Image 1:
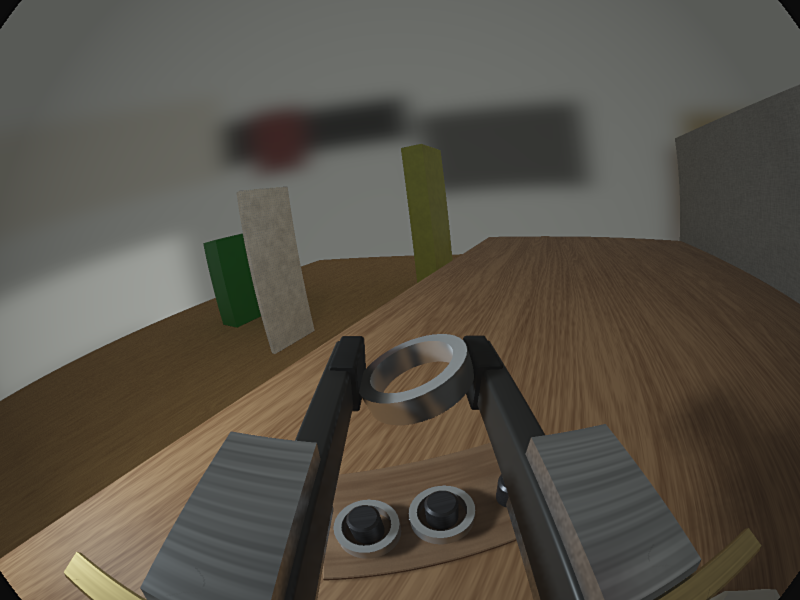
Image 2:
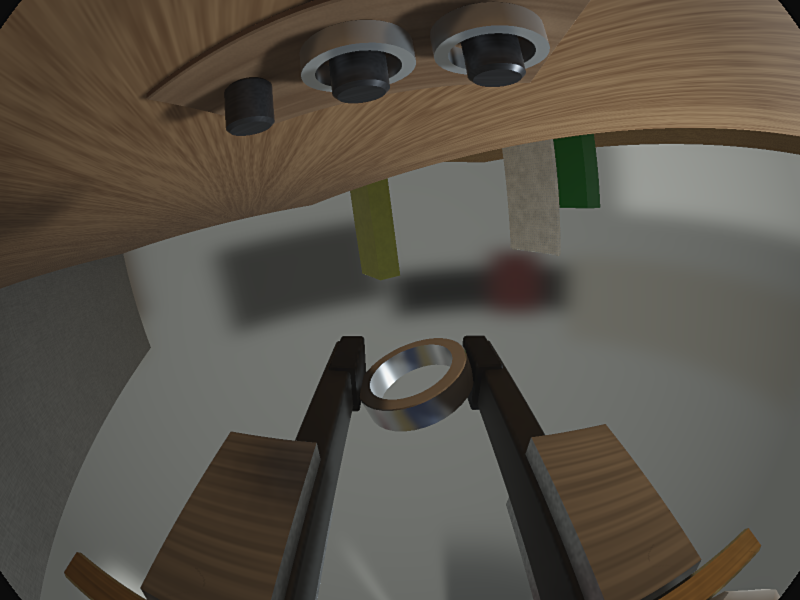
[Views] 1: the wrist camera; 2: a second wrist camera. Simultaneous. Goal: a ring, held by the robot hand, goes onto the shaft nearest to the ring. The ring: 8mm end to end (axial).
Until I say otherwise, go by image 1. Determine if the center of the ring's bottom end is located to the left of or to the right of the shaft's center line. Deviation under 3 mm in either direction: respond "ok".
left
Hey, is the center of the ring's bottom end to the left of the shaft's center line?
yes
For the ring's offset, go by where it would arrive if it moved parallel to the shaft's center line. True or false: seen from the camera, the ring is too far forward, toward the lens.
True
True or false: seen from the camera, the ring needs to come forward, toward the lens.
False
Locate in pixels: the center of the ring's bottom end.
(420, 386)
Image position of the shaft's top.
(441, 501)
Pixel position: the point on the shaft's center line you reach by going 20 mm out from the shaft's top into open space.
(439, 479)
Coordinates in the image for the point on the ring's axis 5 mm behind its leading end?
(414, 373)
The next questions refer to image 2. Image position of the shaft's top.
(361, 95)
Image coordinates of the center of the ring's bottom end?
(410, 369)
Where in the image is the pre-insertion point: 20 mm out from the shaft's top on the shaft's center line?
(369, 155)
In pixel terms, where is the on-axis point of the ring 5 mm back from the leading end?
(416, 382)
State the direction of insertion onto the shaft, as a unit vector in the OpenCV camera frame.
[-0.12, -0.94, -0.31]
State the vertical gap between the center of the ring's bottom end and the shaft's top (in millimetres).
83 mm
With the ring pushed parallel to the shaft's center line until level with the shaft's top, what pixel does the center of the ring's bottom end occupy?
(371, 77)
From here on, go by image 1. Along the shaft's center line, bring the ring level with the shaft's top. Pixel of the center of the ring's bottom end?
(435, 522)
